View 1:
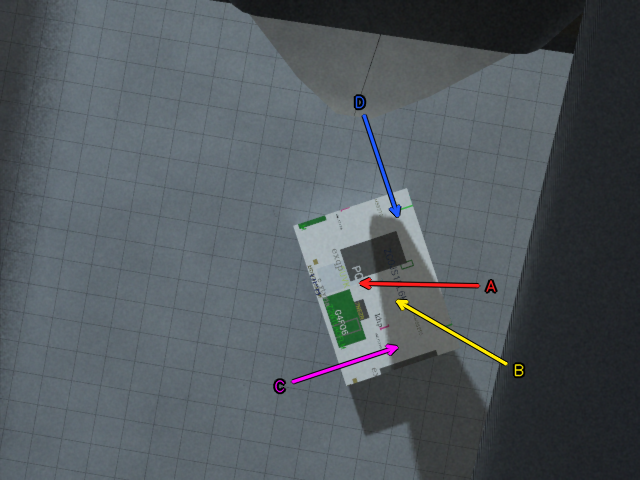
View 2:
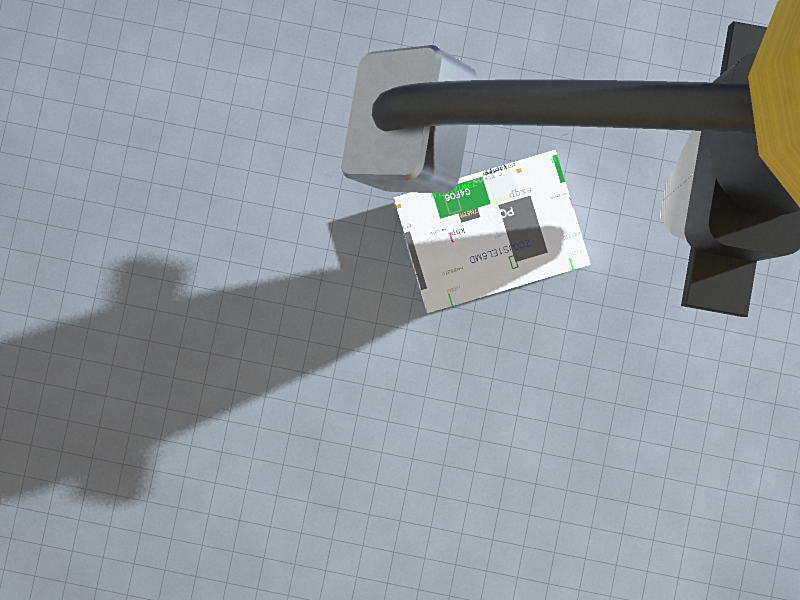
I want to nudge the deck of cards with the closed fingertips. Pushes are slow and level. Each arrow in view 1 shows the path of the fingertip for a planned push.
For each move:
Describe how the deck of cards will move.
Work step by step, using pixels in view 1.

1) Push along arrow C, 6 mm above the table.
Center of mass: (374, 284)
Path: (293, 381) to (396, 347)
Looking along the push, its line passes 36 mm right of the center of mass.
Pushing on the right turns it counterclockwise.
Answer: It slides, and turns counterclockwise by about 35° (seen from above).
